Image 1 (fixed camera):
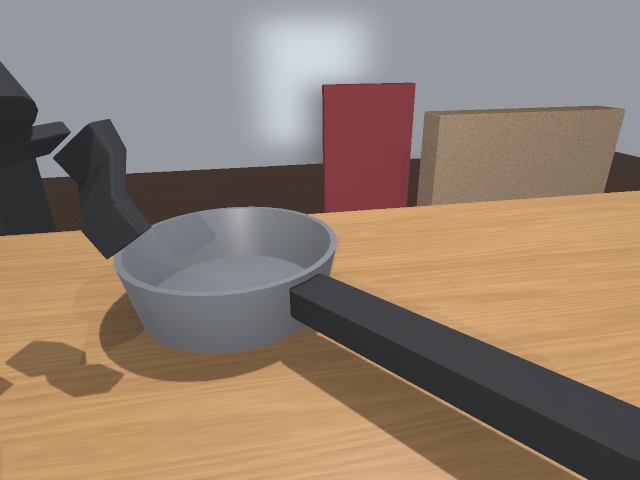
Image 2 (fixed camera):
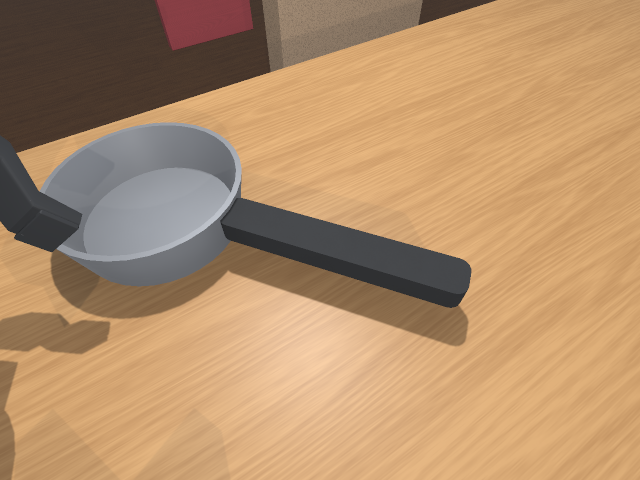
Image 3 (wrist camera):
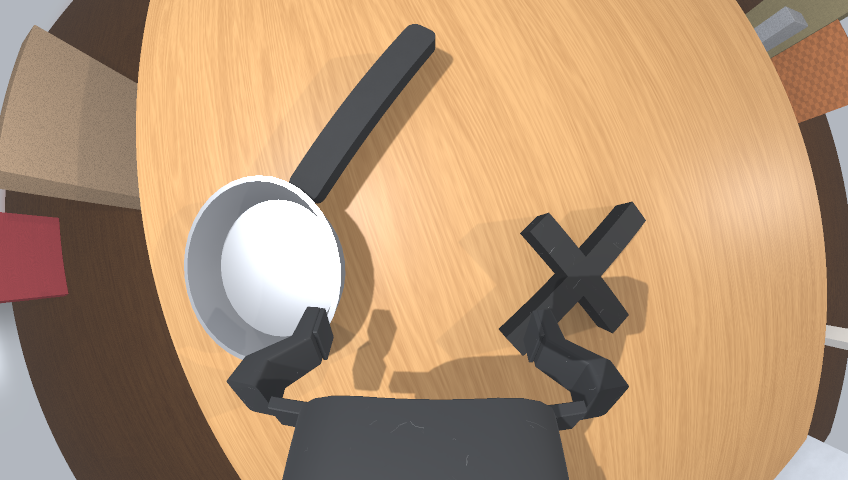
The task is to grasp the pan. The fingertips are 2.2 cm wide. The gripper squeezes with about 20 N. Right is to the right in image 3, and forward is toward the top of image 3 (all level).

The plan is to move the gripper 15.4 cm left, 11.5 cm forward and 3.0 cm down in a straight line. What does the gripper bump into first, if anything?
The pan
